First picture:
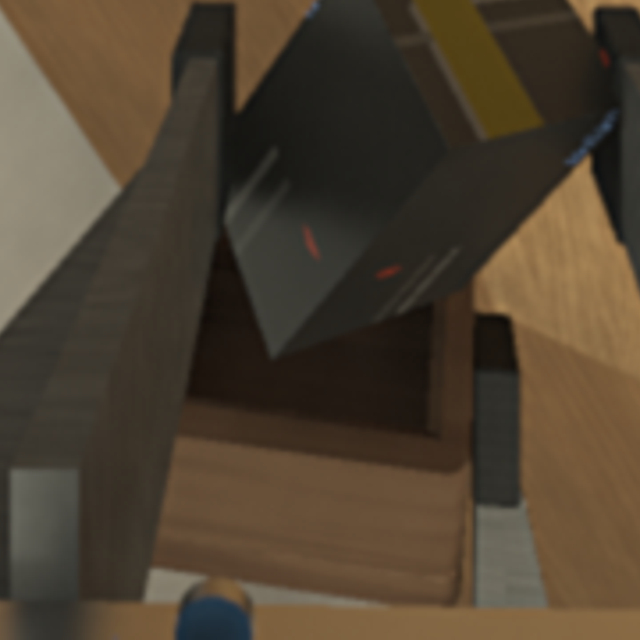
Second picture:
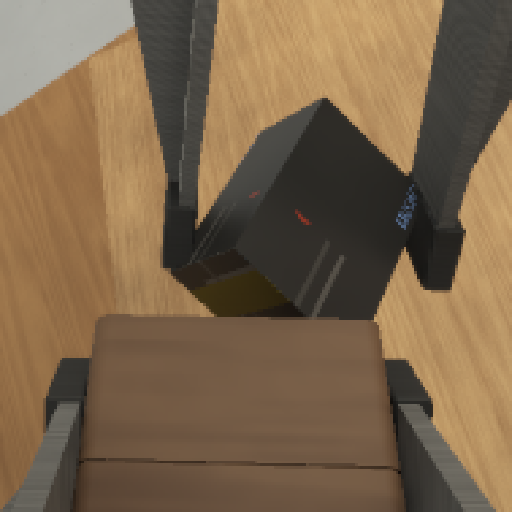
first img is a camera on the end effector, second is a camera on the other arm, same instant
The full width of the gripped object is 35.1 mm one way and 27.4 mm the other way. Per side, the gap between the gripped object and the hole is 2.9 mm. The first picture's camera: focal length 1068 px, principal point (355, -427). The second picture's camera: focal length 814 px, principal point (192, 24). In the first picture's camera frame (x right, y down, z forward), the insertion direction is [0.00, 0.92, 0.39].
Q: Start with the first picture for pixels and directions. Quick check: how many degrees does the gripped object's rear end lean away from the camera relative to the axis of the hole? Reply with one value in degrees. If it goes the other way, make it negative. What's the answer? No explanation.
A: -4.7

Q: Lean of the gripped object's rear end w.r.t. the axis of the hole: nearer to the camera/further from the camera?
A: nearer

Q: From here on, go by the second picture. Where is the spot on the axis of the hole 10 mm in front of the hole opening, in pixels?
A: (235, 326)

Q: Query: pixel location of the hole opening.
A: (235, 373)

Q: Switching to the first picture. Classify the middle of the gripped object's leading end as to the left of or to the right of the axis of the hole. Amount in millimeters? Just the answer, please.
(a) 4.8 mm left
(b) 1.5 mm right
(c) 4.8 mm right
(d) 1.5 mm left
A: c

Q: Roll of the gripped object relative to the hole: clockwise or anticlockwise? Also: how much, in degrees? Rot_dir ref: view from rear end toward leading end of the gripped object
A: 36.7° anticlockwise

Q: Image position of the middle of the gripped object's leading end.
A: (333, 226)

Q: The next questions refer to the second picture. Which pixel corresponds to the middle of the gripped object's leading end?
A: (257, 315)

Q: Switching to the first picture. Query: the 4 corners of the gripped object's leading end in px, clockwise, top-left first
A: (203, 161), (381, 122), (461, 291), (271, 360)

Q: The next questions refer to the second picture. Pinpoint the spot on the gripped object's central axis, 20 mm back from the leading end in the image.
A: (295, 244)

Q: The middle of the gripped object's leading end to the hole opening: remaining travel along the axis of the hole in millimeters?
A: 13.1 mm

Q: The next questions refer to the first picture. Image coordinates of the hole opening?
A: (302, 284)

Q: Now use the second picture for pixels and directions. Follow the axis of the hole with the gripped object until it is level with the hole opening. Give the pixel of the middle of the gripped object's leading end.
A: (258, 375)

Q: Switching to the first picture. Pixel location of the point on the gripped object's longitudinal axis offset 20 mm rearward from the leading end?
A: (396, 149)

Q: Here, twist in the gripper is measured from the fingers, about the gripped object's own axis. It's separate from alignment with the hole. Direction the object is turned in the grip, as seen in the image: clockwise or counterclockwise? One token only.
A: counterclockwise

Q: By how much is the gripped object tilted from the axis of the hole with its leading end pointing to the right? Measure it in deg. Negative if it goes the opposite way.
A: -27.1

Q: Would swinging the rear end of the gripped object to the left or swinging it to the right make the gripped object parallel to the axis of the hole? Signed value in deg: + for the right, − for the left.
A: -27.1

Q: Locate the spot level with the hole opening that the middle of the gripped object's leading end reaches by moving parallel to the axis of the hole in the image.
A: (333, 284)

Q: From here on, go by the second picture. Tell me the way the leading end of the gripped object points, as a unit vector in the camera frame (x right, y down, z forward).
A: [-0.49, 0.59, -0.64]

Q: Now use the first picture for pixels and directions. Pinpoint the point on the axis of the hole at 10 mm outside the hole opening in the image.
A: (301, 241)

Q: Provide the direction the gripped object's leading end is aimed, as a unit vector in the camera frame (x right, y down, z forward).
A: [-0.46, 0.80, 0.39]

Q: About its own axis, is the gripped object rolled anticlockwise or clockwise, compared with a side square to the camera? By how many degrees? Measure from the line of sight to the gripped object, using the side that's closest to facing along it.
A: 26.2° clockwise
